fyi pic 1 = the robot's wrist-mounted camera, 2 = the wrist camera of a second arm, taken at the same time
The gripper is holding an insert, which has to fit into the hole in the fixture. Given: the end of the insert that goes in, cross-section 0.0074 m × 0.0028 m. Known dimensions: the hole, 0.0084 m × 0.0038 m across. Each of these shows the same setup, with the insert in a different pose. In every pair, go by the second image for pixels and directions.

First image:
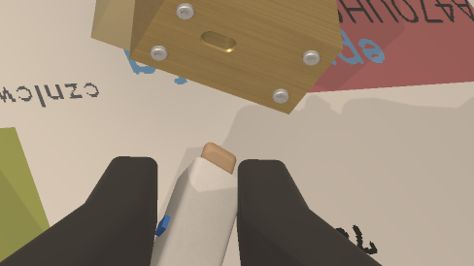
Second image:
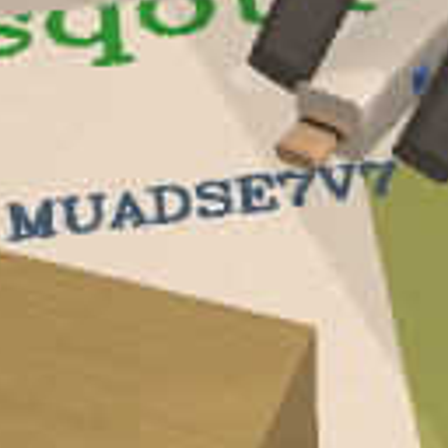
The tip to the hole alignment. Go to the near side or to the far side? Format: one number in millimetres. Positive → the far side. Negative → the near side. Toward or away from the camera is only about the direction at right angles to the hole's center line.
2.8

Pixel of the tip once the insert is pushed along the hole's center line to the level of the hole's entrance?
(202, 343)

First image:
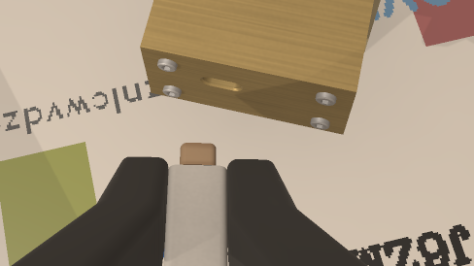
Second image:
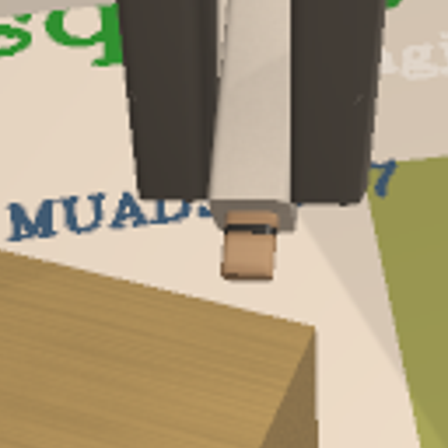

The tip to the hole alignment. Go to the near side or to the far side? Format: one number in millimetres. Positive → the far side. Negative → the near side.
0.9

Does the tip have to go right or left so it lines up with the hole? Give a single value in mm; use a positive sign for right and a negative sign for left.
-1.1

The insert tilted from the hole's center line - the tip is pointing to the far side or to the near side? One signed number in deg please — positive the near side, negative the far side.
-16.5

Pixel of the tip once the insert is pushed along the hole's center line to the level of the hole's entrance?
(207, 356)

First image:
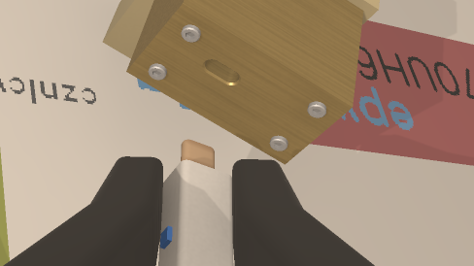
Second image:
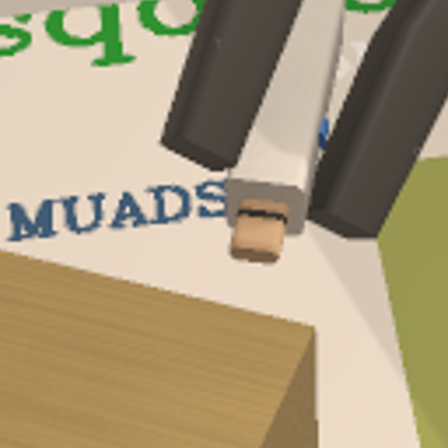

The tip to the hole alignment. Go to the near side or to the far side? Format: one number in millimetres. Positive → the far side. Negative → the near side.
-1.8

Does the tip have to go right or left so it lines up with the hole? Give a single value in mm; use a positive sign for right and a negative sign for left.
-0.7

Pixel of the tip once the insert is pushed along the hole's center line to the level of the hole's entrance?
(198, 365)

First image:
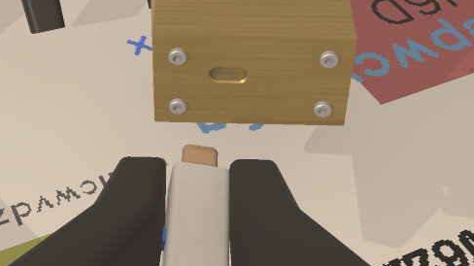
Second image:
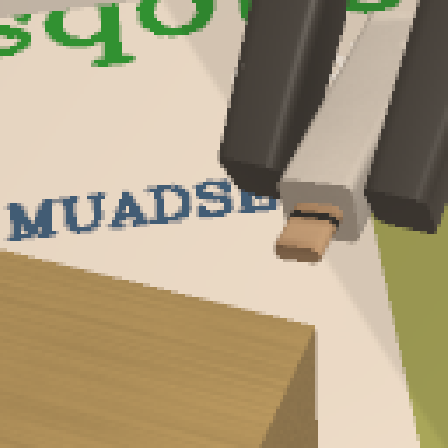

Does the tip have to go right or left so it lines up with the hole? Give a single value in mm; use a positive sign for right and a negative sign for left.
-6.0

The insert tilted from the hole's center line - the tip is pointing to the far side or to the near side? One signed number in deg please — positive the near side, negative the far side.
-0.4

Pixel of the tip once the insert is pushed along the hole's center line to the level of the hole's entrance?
(240, 372)

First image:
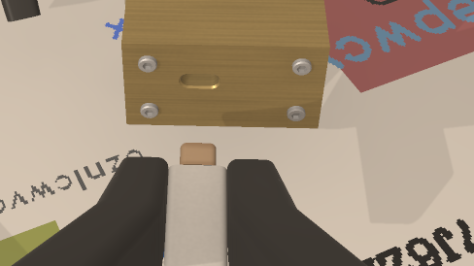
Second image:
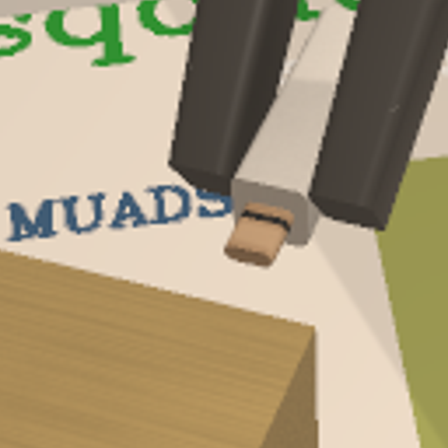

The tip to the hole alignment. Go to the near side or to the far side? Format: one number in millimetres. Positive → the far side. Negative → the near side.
0.0

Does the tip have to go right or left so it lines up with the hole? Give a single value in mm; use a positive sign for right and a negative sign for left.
0.0

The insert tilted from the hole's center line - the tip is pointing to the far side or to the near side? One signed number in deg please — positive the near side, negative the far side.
0.0

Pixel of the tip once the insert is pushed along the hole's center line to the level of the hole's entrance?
(197, 355)
